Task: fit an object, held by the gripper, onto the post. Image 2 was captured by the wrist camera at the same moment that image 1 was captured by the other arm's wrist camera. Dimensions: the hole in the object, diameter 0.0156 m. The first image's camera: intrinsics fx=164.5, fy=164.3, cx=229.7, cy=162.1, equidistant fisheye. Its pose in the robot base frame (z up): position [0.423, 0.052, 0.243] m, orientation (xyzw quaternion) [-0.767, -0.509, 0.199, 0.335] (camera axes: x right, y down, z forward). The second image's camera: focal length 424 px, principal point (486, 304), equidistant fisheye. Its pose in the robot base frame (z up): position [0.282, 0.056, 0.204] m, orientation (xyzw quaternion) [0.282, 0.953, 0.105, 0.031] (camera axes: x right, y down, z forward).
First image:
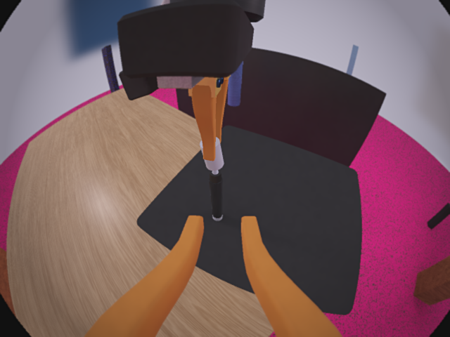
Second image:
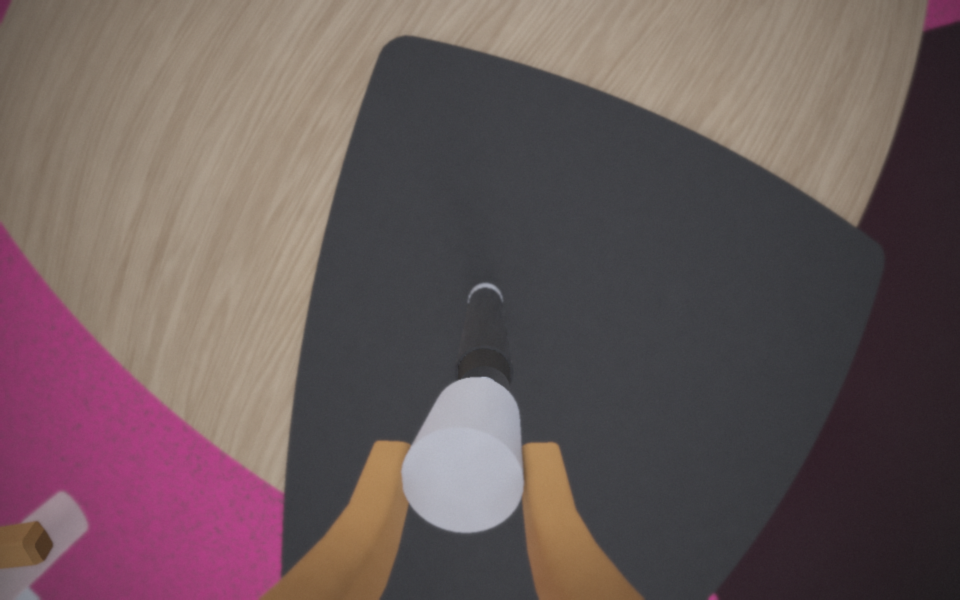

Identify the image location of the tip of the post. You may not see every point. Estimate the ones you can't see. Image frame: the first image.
(215, 167)
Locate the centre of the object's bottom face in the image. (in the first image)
(215, 164)
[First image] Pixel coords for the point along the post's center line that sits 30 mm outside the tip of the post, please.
(214, 145)
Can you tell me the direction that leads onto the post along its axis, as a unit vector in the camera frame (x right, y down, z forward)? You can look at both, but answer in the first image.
[-0.04, 0.72, 0.70]
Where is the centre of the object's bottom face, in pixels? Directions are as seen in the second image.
(476, 418)
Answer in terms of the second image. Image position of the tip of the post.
(483, 403)
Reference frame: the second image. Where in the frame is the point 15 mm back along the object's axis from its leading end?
(469, 446)
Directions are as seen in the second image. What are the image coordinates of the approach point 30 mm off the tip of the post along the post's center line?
(482, 480)
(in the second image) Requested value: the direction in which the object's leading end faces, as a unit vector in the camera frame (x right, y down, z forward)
[0.05, -0.08, 1.00]
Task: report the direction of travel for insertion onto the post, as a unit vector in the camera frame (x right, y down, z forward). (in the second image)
[0.00, -0.22, 0.98]
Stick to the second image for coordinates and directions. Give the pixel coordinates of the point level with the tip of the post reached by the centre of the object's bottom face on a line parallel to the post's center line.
(476, 404)
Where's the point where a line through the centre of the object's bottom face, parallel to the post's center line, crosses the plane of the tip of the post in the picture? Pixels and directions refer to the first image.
(215, 168)
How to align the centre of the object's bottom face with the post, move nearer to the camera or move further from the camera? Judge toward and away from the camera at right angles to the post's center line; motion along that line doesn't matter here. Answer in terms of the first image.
Further
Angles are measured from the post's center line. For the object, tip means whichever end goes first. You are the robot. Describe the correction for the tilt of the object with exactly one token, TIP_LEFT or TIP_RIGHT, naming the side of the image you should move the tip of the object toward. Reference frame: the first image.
TIP_LEFT
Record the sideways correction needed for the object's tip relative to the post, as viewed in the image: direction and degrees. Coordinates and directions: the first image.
Left, 8.3°
